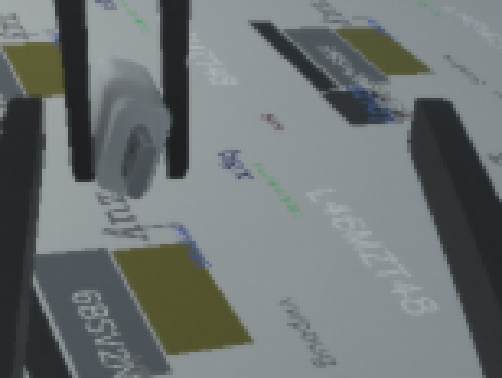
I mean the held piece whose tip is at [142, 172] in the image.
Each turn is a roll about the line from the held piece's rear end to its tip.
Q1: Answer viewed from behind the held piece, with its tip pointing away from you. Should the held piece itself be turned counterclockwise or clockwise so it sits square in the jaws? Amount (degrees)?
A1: 18° clockwise

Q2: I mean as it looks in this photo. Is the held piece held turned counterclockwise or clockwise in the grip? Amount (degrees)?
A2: 18° clockwise

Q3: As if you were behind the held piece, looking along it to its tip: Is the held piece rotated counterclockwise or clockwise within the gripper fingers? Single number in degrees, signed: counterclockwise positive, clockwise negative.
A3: 18
